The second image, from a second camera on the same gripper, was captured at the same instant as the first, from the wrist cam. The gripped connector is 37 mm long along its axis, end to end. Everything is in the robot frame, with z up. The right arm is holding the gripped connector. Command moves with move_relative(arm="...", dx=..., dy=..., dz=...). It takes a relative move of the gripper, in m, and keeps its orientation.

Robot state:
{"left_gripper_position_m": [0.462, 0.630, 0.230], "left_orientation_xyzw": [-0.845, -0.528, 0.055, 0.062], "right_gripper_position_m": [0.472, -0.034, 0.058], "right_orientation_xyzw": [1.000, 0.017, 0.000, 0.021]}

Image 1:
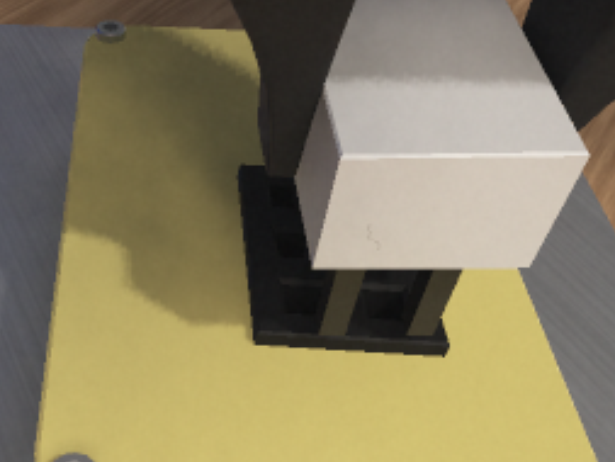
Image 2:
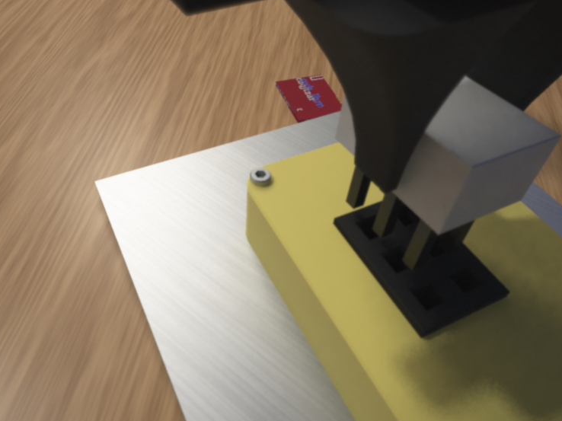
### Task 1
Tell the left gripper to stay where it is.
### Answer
move_relative(arm="left", dx=0.000, dy=0.000, dz=0.000)

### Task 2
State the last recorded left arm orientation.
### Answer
[-0.845, -0.528, 0.055, 0.062]

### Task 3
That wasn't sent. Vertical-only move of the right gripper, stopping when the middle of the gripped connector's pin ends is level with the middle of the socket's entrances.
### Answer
move_relative(arm="right", dx=0.000, dy=0.000, dz=-0.004)
